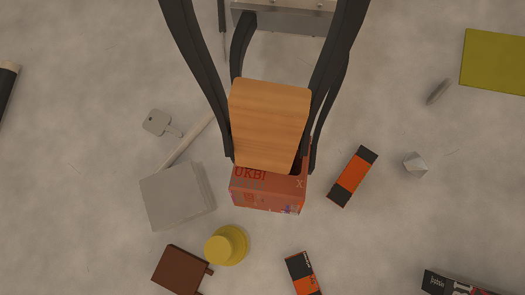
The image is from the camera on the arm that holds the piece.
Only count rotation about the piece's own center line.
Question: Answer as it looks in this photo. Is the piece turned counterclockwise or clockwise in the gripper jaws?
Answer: clockwise

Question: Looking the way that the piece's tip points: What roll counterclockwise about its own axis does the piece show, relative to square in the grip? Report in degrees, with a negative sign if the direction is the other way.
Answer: -11

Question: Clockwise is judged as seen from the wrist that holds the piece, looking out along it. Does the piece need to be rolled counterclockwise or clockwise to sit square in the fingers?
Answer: counterclockwise
